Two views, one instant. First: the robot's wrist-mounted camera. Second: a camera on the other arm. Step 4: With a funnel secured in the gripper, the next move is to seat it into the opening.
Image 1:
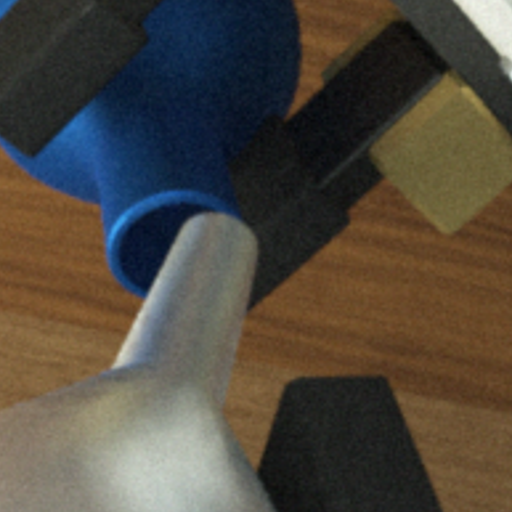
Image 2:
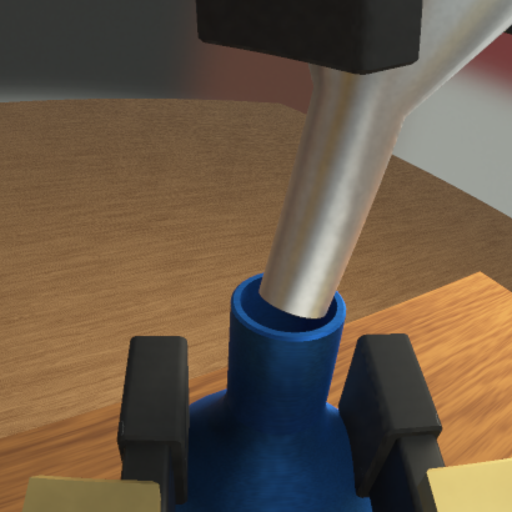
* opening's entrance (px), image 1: (177, 251)
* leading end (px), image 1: (217, 247)
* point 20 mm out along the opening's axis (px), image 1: (200, 373)
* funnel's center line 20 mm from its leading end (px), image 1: (176, 364)
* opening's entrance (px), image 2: (289, 301)
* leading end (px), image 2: (292, 301)
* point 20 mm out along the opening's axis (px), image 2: (303, 166)
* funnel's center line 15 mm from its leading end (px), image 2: (331, 189)
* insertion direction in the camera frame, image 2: [0.00, 0.82, 0.57]
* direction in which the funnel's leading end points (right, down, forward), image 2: [-0.26, 0.90, 0.35]
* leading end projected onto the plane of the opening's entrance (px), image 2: (289, 323)
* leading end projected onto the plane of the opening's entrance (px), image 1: (213, 227)
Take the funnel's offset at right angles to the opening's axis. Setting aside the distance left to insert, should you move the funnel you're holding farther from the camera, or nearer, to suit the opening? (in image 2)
Farther
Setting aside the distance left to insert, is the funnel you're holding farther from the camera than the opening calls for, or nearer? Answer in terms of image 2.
Nearer
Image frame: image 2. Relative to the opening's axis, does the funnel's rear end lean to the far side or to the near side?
far side
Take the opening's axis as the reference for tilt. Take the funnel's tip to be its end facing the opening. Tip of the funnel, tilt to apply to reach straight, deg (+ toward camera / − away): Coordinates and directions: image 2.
-16°
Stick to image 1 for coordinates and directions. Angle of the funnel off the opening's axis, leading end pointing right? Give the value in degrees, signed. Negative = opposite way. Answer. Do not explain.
+19
